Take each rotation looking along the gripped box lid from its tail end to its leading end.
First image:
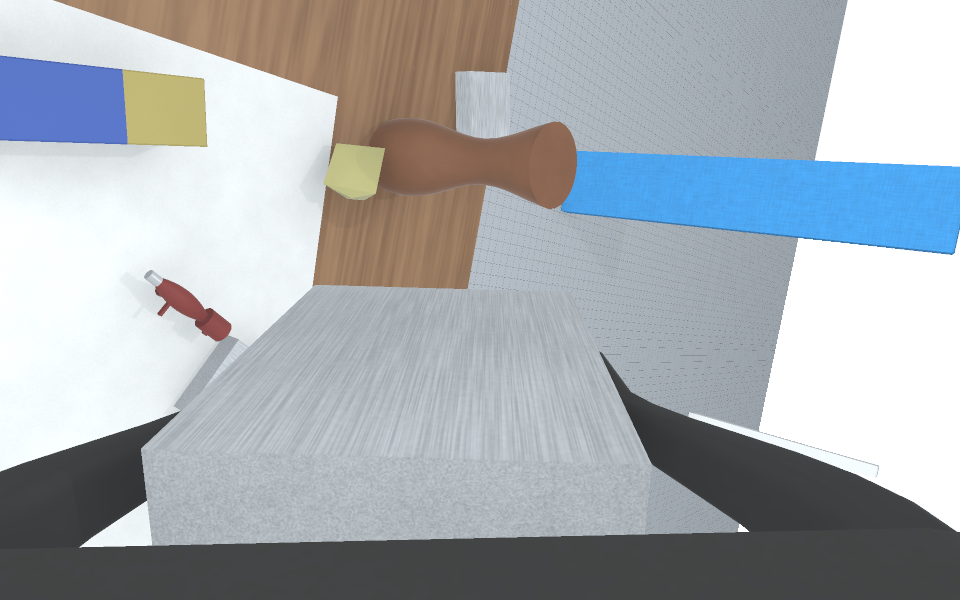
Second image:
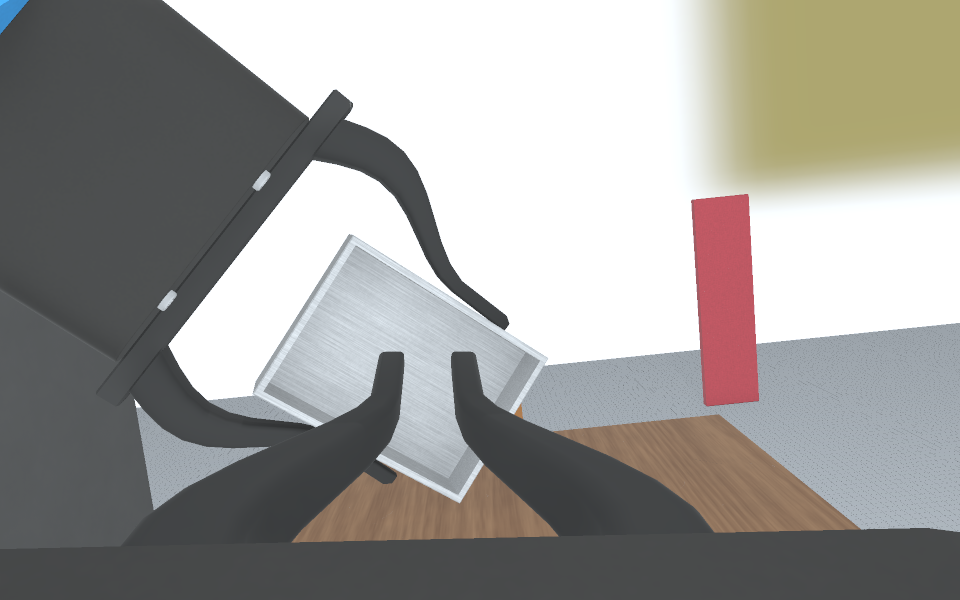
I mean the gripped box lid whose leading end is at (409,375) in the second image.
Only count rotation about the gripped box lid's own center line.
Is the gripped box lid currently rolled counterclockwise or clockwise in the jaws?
Clockwise
